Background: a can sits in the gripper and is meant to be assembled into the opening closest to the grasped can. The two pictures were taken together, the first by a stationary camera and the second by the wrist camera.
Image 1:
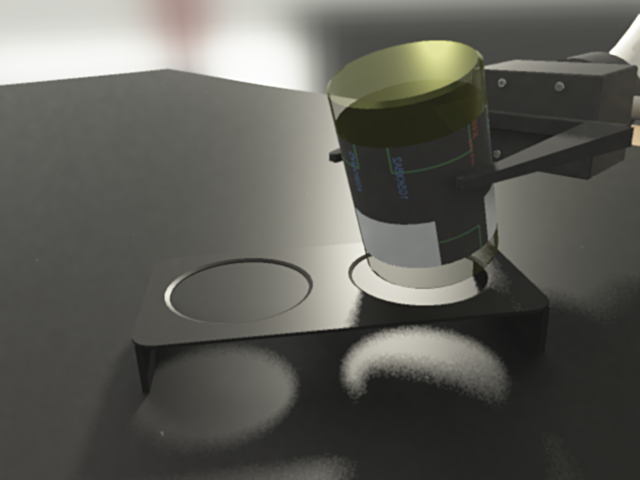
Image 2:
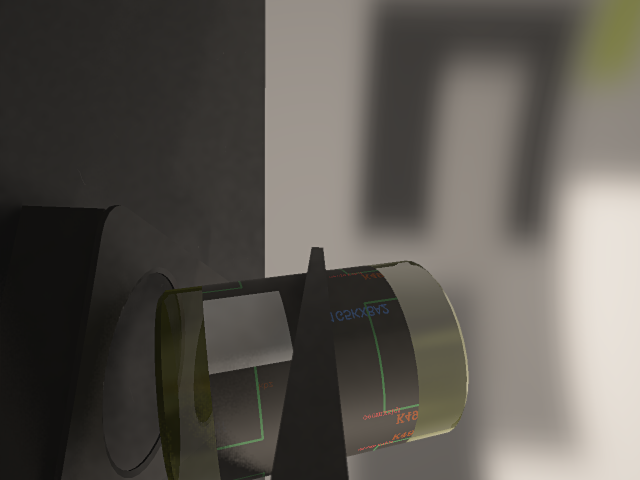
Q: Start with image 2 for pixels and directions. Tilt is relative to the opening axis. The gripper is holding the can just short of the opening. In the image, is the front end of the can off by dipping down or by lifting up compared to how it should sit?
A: down
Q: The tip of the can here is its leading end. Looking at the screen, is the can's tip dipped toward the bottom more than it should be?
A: Yes
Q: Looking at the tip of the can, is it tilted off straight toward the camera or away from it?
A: Toward
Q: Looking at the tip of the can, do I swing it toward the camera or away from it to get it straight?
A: Away
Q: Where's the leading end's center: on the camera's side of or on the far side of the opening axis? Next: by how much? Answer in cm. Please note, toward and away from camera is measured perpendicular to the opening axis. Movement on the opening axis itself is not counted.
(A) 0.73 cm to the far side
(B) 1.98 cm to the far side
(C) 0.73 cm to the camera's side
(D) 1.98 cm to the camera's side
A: C
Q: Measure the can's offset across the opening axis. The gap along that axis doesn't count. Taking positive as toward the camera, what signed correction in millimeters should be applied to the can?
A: -7.3 mm
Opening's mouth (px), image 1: [419, 271]
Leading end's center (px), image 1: [431, 248]
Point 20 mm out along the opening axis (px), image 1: [420, 234]
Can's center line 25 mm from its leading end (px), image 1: [424, 207]
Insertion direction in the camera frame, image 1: [0.04, 0.93, 0.37]
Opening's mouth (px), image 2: [153, 365]
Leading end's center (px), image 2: [169, 387]
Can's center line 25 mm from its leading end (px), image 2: [243, 374]
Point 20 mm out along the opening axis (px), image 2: [208, 367]
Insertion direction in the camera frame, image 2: [-1.00, -0.04, 0.01]
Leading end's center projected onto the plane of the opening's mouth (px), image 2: [141, 386]
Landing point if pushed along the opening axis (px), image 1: [430, 265]
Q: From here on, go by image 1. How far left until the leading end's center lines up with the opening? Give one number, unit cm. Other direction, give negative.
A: 0.56
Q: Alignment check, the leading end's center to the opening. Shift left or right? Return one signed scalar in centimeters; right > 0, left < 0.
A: -0.56
